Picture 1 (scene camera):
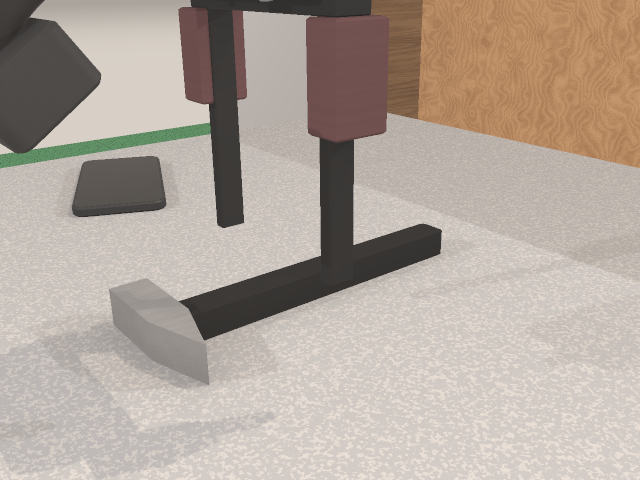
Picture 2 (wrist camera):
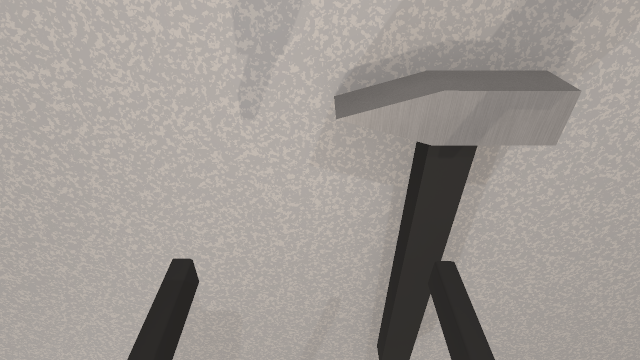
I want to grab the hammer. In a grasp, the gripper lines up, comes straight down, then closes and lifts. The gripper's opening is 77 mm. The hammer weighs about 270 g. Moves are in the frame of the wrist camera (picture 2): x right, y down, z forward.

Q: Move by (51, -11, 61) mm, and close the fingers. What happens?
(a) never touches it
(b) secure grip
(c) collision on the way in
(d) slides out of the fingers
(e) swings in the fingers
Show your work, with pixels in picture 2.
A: Open fingertips: (341, 216) and (492, 217)
Their height above the table: 5 mm
Way in: clear.
The fingers overlap it by 11 mm from their tips.
Width at the pads: 19 mm
Once gripped, the pads press on it head-on.
Weight: about 270 g
Center of mass: (455, 137), 49 mm horizontally from the middle of where it's gripped
The pads can hold that.
Answer: b

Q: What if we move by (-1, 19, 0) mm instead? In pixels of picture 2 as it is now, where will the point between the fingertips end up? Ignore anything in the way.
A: (309, 330)

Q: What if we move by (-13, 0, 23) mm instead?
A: (283, 256)

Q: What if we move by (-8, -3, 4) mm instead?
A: (290, 261)
